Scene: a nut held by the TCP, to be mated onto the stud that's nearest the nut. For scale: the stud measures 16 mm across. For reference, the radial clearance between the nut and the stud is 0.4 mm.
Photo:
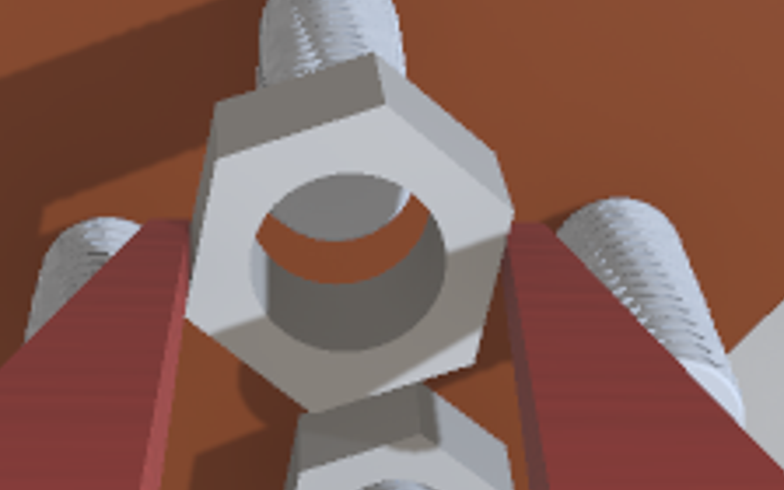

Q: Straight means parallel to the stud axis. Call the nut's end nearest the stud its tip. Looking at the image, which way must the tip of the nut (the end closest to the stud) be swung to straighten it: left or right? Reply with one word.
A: right
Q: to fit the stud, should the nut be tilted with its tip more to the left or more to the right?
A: right
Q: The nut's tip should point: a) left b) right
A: b
